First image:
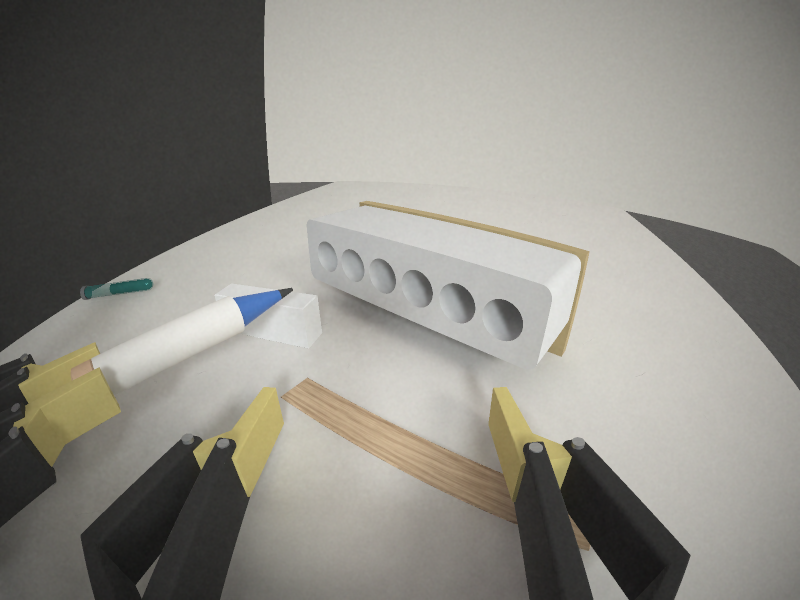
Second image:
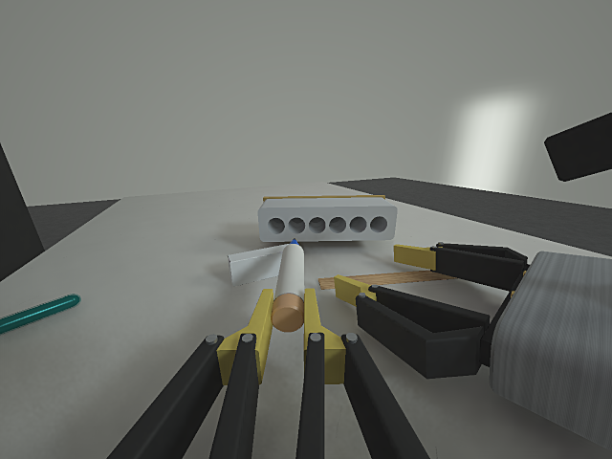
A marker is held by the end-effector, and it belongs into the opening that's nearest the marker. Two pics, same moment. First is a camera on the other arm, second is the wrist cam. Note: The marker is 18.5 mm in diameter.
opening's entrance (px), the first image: (352,265)
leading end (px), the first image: (292,289)
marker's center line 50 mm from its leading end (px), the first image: (206,326)
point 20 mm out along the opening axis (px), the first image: (326,276)
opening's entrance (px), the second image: (296,225)
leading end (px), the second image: (294,239)
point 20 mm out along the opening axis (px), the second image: (296,231)
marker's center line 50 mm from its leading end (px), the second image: (292,261)
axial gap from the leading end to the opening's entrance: 42.5 mm
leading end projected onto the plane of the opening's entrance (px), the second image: (295,225)
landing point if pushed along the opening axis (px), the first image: (351,265)
